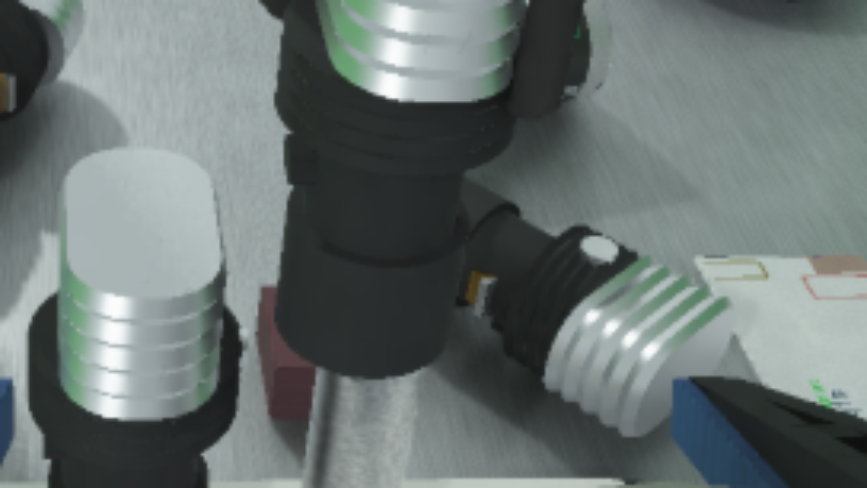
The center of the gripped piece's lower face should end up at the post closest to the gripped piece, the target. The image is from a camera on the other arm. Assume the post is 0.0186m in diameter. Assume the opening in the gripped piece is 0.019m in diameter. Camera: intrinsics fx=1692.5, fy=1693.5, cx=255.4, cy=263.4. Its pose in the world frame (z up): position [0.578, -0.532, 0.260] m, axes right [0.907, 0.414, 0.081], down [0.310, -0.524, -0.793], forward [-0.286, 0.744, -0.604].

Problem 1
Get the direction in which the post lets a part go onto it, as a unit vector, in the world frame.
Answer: [0.00, 0.00, -1.00]
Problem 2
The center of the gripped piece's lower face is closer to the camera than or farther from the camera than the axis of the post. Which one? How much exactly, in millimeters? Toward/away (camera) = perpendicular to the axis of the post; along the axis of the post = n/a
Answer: 8 mm closer
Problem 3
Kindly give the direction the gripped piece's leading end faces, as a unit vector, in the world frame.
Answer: [0.00, -0.01, -1.00]
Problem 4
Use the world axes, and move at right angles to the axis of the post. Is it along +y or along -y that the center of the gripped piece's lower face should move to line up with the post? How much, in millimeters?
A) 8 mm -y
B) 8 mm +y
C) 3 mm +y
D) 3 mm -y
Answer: B
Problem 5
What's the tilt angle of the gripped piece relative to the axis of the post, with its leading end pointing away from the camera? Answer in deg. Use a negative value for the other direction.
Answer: 0
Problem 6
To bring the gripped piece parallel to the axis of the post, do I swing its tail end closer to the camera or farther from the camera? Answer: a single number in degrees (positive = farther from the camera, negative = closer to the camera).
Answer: 0
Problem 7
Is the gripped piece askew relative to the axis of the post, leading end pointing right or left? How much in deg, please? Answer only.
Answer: 0°
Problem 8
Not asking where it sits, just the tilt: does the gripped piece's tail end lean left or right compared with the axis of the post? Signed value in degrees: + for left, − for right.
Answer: 0
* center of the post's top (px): (373, 350)
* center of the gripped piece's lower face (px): (361, 322)
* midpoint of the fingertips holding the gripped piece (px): (402, 59)
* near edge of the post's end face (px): (368, 385)
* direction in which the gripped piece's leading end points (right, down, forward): [-0.08, 0.80, 0.60]
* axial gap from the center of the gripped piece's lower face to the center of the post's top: 12 mm
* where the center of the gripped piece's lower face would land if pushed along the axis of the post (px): (353, 376)
